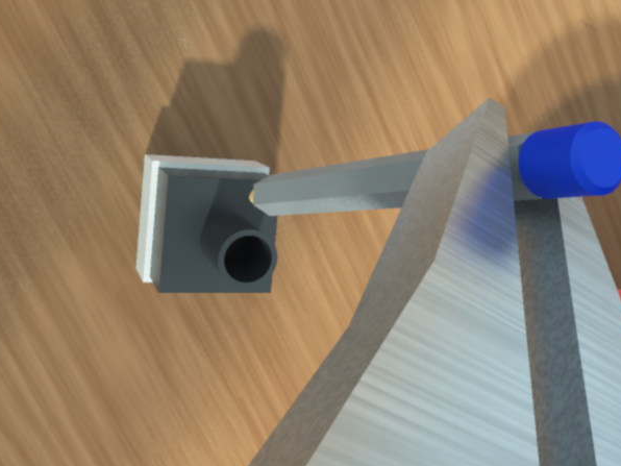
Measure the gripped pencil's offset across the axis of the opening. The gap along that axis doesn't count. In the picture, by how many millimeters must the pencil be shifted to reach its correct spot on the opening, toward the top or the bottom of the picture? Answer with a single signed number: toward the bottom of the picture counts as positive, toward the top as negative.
+17 mm
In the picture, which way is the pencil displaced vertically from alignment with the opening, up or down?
Up
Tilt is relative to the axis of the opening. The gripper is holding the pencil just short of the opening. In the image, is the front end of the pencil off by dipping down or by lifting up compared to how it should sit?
down
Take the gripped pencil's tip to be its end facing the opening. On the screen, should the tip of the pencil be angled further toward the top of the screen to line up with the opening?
Yes
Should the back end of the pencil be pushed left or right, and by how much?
Left, 8°
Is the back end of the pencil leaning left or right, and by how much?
Right, 8°
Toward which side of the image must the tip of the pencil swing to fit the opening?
Right
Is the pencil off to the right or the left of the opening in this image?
The left
